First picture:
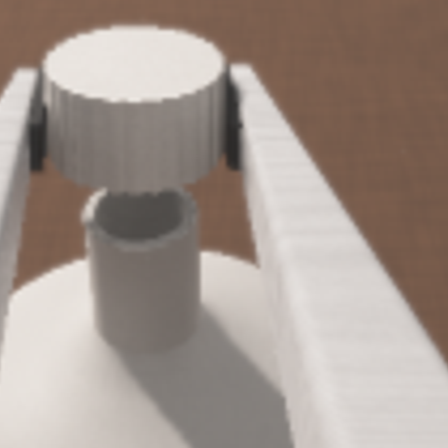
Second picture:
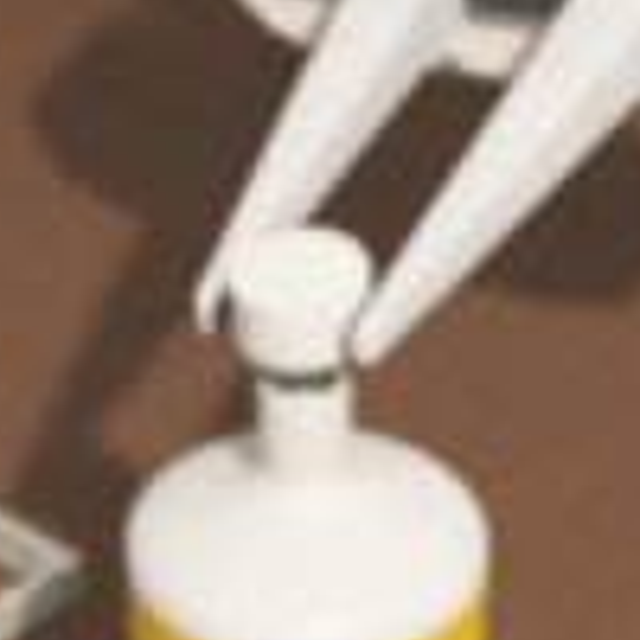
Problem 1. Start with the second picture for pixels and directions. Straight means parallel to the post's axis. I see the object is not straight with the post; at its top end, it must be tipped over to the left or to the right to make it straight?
It must be tipped to the right.

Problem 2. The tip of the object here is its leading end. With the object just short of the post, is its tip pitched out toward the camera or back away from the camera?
Back away from the camera

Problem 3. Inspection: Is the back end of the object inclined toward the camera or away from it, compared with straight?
The back end is inclined 4° toward the camera.
